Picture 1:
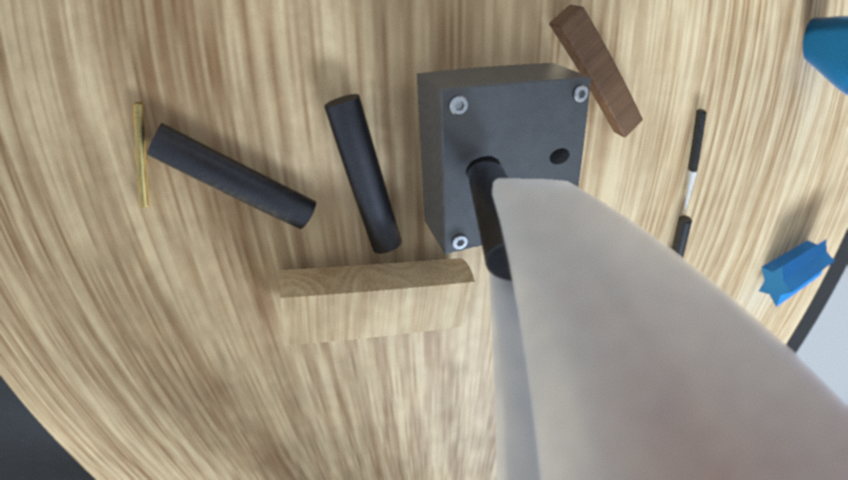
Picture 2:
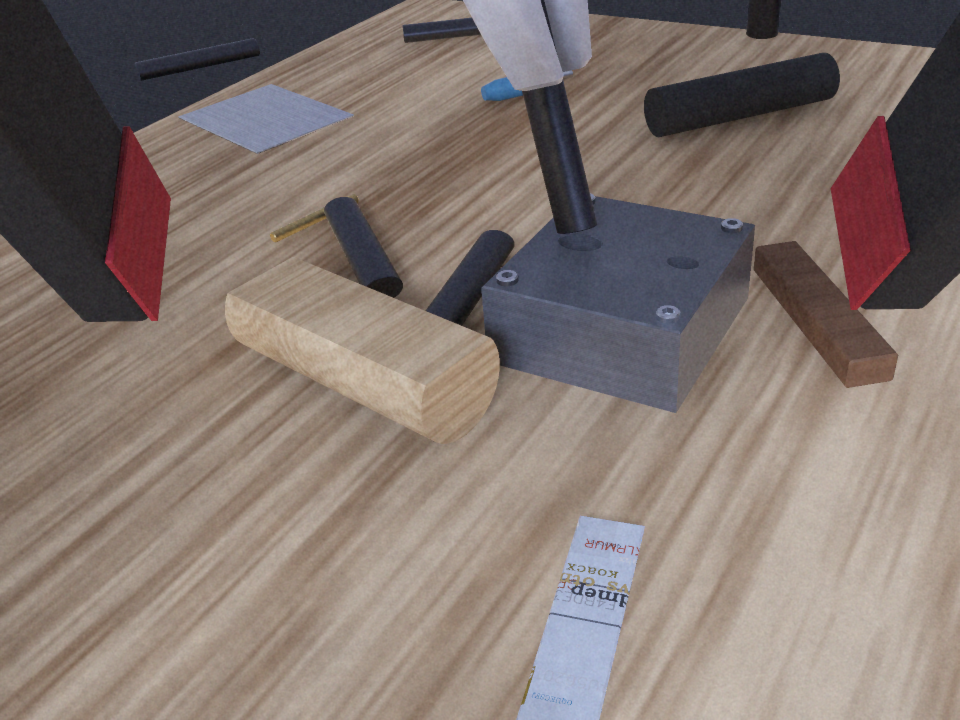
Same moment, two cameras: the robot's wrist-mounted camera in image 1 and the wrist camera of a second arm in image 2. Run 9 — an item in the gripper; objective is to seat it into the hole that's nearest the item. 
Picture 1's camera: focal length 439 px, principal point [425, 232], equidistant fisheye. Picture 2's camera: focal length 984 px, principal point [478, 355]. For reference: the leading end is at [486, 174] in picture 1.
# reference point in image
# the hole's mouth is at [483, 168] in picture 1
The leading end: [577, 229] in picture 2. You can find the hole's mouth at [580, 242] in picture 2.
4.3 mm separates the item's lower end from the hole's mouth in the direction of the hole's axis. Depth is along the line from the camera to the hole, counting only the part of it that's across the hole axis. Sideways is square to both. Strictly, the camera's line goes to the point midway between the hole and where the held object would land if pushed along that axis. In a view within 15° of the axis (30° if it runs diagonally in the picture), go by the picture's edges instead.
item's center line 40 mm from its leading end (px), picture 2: [544, 94]
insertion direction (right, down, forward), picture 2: [0.07, 0.82, 0.57]
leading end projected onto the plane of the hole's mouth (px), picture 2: [577, 241]
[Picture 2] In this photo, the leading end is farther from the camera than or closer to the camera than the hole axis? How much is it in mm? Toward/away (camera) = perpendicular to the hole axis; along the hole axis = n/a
farther, 0.4 mm
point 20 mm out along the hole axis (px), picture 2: [579, 181]
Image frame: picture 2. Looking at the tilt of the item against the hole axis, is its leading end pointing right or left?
right
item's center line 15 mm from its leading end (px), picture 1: [491, 187]
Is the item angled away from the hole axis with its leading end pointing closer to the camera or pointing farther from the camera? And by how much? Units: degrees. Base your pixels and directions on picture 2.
closer, 18°
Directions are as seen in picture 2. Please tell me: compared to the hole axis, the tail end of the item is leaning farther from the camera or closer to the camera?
farther
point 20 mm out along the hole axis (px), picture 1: [509, 194]
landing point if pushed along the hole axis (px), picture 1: [481, 169]
